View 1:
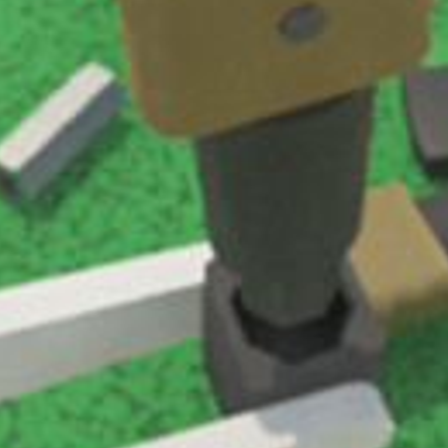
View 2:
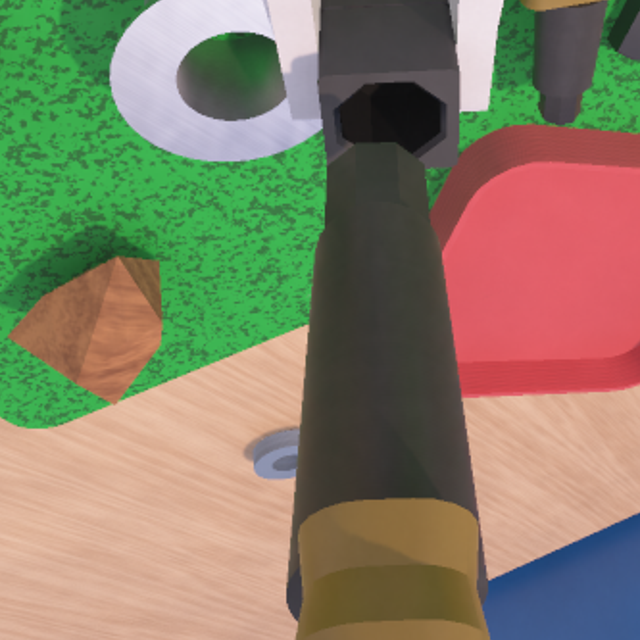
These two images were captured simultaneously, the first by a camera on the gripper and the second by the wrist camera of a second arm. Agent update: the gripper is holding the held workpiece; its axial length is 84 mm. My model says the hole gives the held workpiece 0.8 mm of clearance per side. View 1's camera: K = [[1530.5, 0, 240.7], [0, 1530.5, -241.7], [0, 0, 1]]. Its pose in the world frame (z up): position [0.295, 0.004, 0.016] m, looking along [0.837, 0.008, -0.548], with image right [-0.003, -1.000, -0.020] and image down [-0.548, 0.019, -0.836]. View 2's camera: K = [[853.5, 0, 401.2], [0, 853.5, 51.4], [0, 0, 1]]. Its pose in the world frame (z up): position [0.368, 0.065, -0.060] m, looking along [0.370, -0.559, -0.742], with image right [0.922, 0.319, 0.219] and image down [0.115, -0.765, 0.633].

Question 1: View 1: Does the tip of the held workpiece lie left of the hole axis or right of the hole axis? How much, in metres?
Left, 0.0009 m
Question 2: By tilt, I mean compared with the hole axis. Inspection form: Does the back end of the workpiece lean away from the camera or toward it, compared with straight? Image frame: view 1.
The back end leans 2° toward the camera.
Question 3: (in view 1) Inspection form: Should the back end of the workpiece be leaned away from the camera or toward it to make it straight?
The back end should be leaned 2° away from the camera.
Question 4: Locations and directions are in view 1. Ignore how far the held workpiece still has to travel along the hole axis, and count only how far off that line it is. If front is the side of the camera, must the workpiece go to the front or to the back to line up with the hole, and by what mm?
To the back, 2.7 mm.
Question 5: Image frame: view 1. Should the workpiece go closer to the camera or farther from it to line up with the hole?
Farther
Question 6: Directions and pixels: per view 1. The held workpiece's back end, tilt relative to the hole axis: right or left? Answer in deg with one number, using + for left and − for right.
3
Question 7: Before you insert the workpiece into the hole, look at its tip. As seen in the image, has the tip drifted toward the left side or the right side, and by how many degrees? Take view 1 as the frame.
The right side, 3 degrees
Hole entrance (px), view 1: (292, 302)
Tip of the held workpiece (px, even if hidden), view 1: (287, 278)
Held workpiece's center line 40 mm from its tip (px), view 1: (280, 65)
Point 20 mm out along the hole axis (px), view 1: (302, 208)
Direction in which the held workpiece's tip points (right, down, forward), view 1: [0.04, 0.72, 0.70]
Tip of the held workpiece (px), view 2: (375, 176)
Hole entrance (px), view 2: (391, 124)
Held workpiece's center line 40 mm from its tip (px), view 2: (386, 565)
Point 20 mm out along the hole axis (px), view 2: (398, 260)
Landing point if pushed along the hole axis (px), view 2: (373, 113)
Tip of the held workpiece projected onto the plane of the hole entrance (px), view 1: (283, 324)
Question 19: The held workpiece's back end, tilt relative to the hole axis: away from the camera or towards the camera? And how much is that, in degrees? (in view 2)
Towards, 4 degrees
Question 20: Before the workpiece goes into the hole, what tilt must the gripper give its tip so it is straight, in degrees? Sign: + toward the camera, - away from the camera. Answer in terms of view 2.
+4°
